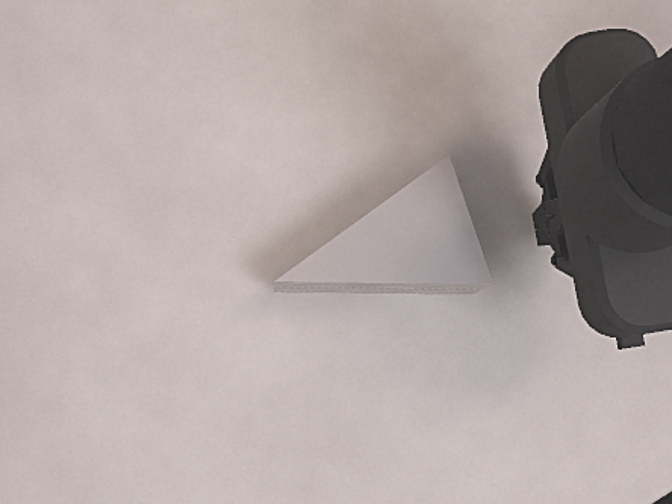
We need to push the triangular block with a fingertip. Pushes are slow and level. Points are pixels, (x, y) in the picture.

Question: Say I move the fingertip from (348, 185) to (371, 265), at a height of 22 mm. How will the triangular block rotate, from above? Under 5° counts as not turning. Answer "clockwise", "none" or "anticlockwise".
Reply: anticlockwise
